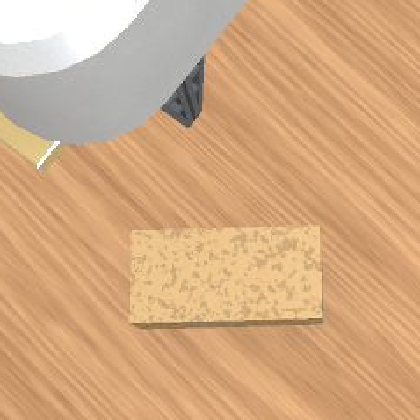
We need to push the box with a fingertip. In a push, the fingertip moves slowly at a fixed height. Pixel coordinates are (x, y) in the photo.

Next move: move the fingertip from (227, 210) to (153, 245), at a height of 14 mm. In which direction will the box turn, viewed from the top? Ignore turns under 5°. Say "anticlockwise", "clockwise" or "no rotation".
anticlockwise

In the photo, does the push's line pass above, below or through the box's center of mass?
Above it

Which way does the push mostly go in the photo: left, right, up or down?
left
